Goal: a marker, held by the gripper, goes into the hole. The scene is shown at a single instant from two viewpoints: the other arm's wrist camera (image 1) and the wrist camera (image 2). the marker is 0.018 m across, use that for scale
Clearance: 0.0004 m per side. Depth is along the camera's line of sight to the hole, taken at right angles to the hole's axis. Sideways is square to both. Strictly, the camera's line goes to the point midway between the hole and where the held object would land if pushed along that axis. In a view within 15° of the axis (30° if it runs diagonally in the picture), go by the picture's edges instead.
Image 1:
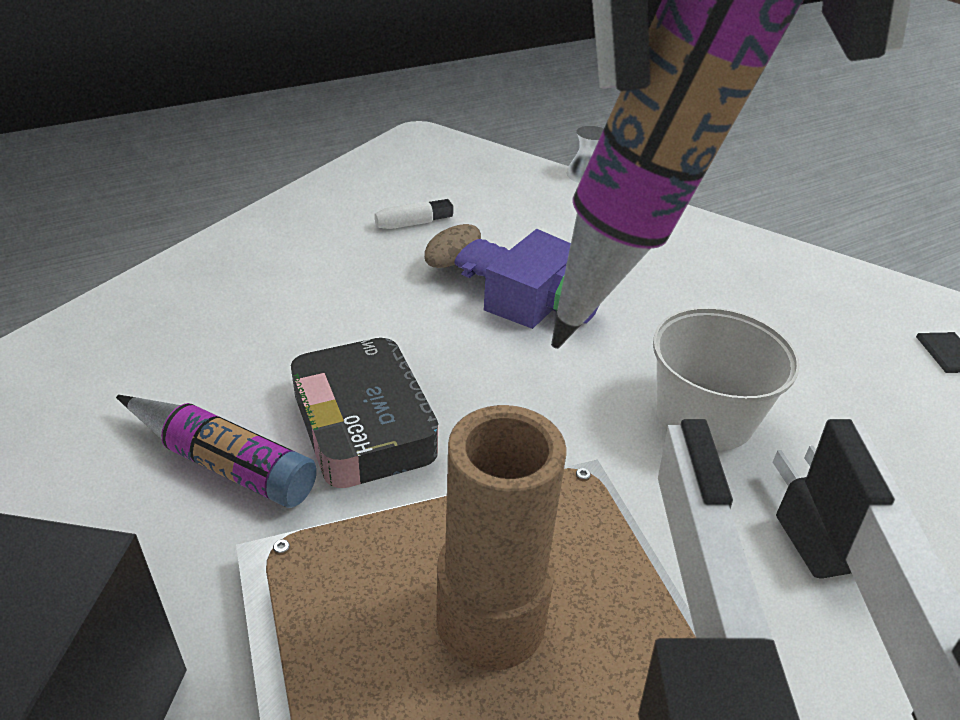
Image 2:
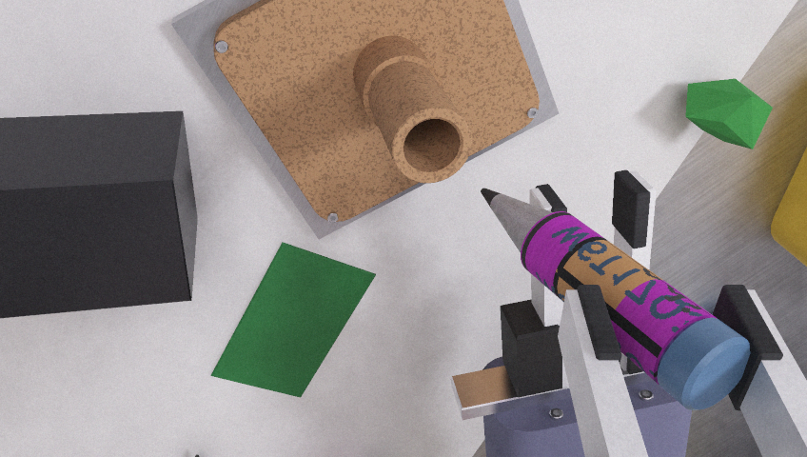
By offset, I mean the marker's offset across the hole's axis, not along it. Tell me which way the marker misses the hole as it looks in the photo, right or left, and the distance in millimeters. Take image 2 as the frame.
Right, 6.4 millimeters
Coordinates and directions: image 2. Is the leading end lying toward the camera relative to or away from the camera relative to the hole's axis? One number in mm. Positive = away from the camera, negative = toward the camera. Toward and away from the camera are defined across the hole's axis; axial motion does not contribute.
4.2
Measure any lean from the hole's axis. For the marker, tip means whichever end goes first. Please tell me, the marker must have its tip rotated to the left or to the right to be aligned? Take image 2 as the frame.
To the right.
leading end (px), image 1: (555, 345)
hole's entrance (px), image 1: (507, 444)
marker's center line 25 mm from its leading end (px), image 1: (607, 243)
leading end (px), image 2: (483, 190)
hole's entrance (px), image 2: (432, 147)
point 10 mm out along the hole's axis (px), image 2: (440, 161)
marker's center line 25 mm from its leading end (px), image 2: (535, 231)
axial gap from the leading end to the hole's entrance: 29.8 mm
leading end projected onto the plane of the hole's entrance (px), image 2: (455, 146)
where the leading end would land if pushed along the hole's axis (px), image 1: (541, 449)
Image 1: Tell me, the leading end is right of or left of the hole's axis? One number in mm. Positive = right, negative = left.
7.6
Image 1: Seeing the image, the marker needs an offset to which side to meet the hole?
The left
